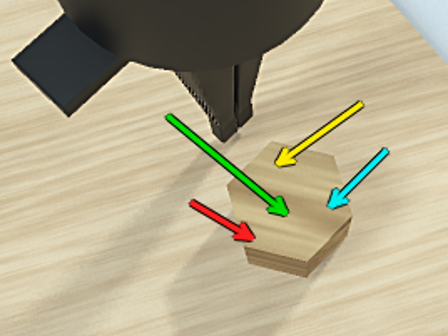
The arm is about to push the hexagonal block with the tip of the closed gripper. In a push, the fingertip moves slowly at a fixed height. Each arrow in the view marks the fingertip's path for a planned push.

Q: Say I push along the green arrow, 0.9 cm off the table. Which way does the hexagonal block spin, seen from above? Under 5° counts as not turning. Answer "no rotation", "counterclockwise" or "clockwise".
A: no rotation
